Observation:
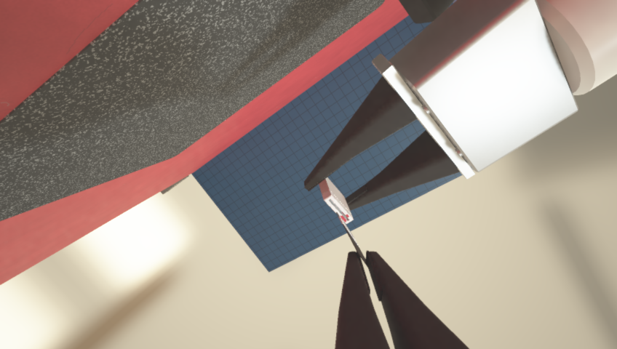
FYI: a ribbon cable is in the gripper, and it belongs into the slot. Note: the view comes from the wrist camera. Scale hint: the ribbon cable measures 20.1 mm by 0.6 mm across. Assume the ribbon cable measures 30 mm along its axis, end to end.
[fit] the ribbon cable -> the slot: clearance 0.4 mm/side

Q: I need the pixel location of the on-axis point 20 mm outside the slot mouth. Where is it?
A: (348, 235)
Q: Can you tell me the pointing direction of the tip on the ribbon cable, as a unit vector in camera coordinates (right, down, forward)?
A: [-0.22, -0.45, 0.87]
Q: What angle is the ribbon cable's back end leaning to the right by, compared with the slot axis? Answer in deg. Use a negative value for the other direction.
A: 5
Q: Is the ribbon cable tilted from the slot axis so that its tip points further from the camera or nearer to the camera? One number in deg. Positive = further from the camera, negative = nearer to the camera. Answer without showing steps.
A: 3
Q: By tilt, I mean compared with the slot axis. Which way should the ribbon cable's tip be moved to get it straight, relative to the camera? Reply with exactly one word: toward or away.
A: toward
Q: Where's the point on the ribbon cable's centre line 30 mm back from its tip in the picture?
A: (366, 264)
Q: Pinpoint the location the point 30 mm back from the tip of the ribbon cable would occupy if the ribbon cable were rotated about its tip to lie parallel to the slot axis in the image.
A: (361, 269)
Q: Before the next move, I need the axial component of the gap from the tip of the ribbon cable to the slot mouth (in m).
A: 0.0117 m
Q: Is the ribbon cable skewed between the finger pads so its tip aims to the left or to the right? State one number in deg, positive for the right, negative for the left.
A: -12
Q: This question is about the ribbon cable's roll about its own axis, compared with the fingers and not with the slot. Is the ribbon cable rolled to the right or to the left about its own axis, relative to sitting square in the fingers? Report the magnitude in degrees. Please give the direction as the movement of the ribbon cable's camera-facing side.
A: left, 30°
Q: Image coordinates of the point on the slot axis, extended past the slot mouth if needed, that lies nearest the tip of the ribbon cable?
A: (344, 224)
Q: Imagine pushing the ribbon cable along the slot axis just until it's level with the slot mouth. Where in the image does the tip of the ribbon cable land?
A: (339, 210)
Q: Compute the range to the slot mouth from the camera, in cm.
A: 16.7 cm
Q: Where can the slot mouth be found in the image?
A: (339, 210)
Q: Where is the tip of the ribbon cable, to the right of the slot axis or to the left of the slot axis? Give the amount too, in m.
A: right, 0.0002 m
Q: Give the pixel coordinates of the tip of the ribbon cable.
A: (344, 223)
